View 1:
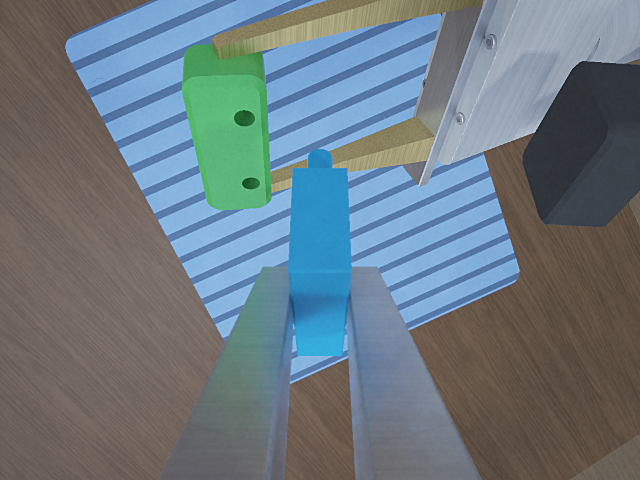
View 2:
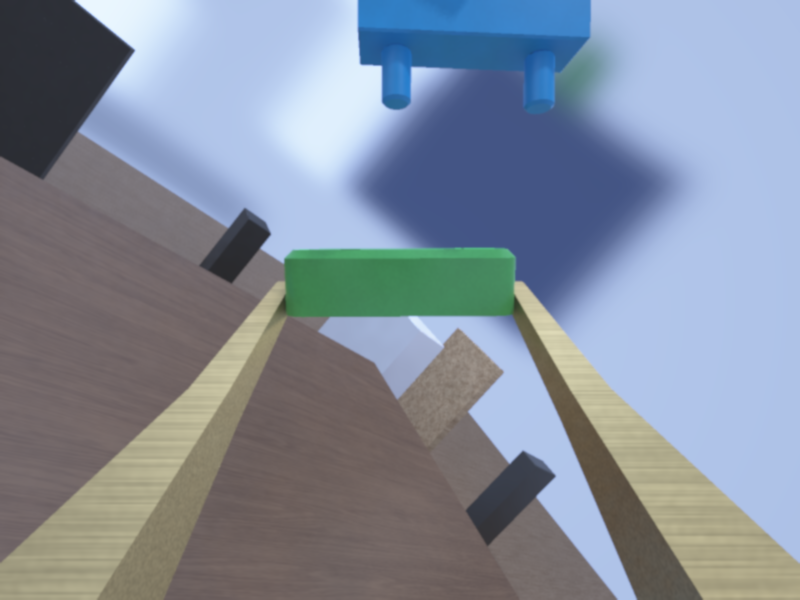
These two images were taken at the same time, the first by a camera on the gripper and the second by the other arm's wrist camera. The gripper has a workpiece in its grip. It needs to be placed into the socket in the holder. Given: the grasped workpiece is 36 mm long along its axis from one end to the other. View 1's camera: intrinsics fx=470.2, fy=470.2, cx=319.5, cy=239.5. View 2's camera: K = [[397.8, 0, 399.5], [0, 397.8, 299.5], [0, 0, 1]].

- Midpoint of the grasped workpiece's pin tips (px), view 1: (319, 194)
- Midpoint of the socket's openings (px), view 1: (248, 153)
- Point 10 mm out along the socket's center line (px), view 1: (249, 177)
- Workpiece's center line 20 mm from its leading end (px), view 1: (319, 259)
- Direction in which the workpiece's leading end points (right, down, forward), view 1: [0.00, -0.83, 0.57]
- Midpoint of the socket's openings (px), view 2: (404, 249)
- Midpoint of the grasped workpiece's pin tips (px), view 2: (468, 106)
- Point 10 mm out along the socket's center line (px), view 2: (404, 208)
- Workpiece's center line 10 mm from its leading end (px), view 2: (468, 55)
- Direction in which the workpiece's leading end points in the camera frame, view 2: [0.00, 1.00, 0.02]
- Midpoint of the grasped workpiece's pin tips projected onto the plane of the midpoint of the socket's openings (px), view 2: (465, 250)
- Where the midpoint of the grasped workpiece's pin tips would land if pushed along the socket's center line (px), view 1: (308, 121)
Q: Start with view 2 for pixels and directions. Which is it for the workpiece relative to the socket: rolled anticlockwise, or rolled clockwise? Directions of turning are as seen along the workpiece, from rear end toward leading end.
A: Anticlockwise
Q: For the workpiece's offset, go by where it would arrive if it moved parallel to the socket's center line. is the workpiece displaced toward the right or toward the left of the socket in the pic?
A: toward the right
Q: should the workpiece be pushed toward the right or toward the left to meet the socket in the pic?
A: toward the left
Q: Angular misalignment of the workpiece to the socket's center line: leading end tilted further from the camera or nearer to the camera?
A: Nearer
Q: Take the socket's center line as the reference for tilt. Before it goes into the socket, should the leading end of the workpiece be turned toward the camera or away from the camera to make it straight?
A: away
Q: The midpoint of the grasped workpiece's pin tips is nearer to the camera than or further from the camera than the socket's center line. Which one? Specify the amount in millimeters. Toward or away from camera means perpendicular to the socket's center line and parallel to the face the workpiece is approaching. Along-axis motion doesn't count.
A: 17.3 mm nearer
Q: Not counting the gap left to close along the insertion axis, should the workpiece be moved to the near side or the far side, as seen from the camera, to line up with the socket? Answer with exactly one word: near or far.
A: far
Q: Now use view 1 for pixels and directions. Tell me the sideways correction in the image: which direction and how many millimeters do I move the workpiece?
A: Left, 19.1 mm
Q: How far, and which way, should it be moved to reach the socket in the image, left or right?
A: 19.1 mm left
